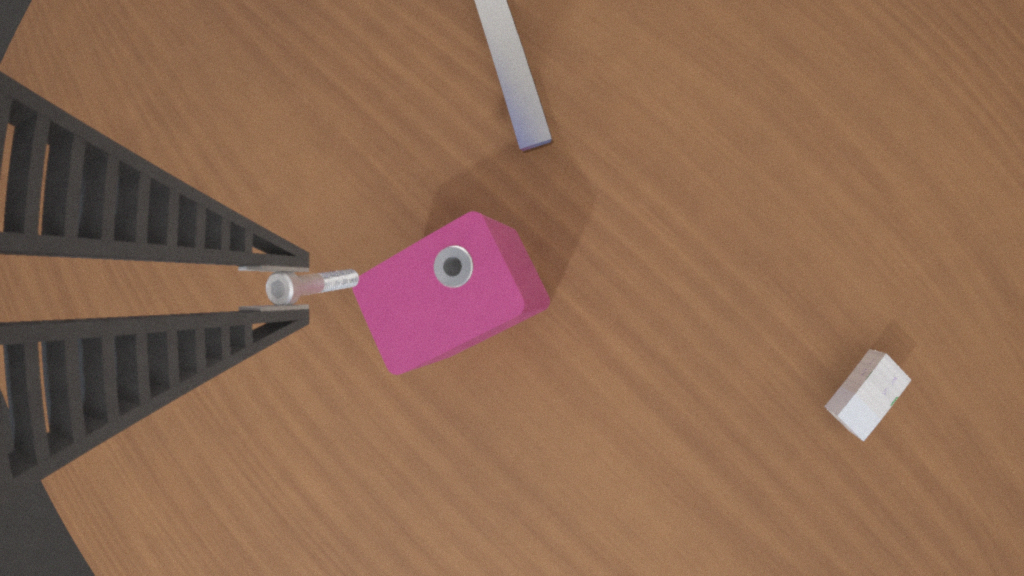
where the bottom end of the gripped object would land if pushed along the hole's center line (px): [393, 279]
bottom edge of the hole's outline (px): [451, 276]
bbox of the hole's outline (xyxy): [443, 256, 461, 276]
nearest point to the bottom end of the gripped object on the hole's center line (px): [417, 262]
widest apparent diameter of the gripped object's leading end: 18 px
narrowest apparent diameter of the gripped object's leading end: 15 px
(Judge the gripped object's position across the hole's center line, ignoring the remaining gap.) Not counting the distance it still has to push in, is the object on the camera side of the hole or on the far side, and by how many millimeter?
On the far side, 23.6 mm.
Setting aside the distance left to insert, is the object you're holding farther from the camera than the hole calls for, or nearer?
Farther
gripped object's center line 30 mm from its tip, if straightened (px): [296, 276]
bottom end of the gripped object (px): [351, 278]
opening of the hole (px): [452, 266]
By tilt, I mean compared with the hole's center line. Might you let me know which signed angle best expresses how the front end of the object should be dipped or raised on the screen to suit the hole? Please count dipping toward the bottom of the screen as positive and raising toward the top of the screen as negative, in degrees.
+5°
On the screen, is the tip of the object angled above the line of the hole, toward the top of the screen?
Yes
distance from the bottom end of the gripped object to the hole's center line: 24.4 mm
